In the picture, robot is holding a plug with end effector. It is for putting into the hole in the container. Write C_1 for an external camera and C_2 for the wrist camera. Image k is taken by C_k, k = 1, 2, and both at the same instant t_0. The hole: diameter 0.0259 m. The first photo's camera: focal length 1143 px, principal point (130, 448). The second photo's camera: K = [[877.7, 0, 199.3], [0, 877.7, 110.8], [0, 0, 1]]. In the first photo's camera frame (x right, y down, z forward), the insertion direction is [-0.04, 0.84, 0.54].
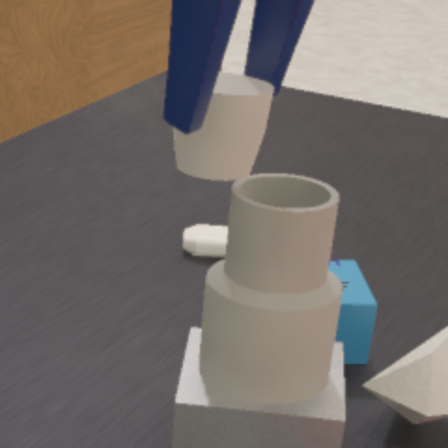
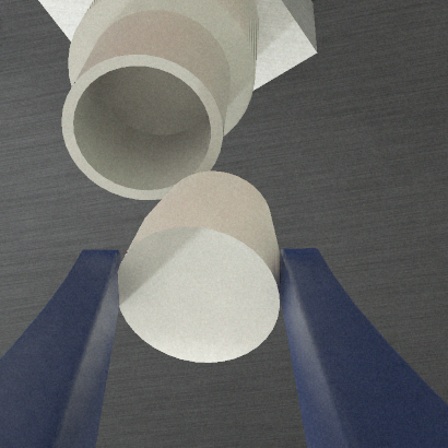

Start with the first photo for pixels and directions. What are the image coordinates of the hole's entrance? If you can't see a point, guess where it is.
(285, 191)

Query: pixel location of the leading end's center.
(213, 169)

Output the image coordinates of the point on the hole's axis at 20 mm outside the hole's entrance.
(293, 121)

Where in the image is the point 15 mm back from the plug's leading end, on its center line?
(219, 115)

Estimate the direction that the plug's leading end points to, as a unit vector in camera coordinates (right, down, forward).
[-0.09, 0.86, 0.50]

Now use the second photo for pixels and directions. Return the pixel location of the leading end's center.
(216, 219)

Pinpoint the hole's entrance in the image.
(141, 130)

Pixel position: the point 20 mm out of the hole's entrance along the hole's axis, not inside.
(123, 183)

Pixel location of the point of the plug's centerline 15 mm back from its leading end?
(204, 266)

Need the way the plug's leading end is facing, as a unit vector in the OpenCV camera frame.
[0.15, -0.43, 0.89]

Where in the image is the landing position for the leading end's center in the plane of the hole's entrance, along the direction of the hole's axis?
(218, 203)

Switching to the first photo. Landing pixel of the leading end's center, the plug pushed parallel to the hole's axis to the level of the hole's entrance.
(211, 188)

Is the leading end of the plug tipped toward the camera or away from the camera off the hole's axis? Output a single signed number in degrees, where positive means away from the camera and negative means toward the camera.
-3

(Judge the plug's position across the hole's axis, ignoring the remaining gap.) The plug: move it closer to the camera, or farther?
Farther

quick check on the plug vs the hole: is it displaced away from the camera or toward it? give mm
toward the camera, 2.8 mm

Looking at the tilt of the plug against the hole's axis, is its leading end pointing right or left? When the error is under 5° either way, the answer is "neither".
neither

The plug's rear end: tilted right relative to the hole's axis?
yes
